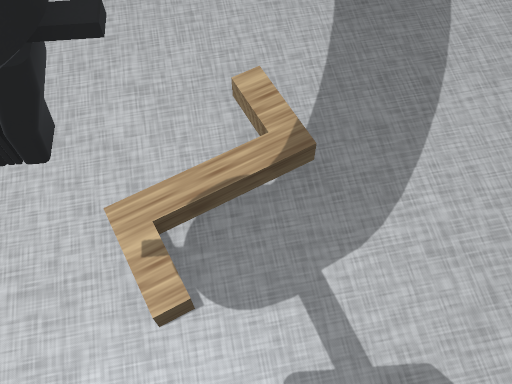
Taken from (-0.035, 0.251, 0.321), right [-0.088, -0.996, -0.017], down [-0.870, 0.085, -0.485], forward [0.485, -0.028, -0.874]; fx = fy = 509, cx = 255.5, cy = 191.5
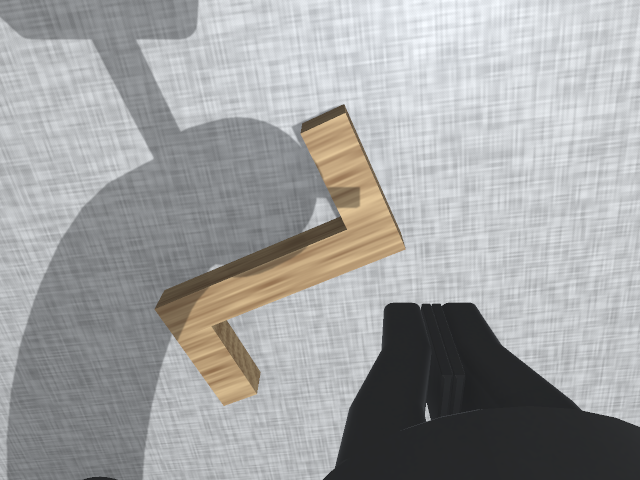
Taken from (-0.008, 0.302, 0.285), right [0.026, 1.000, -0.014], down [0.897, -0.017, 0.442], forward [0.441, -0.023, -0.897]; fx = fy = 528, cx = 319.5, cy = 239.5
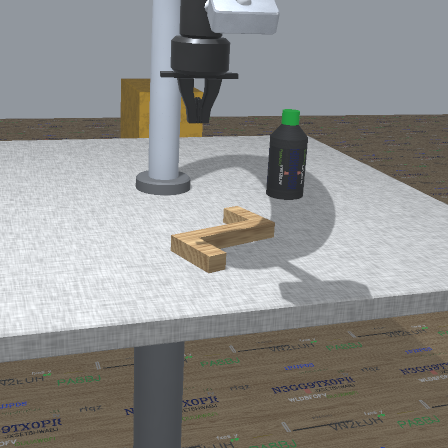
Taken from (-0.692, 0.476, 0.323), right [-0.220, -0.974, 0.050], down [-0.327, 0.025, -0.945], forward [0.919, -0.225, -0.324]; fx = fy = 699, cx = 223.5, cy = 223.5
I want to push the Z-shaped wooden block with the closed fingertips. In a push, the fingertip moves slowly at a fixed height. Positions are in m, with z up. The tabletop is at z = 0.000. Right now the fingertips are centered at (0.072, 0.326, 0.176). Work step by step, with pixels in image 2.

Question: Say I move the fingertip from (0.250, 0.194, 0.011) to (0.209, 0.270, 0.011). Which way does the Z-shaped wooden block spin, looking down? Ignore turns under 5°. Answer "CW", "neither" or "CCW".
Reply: Center of mass: (277, 271)
Path: (177, 403) to (284, 354)
Looking along the push, its line passes 0.055 m right of the center of mass.
Pushing on the right turns it counterclockwise.
Answer: CCW
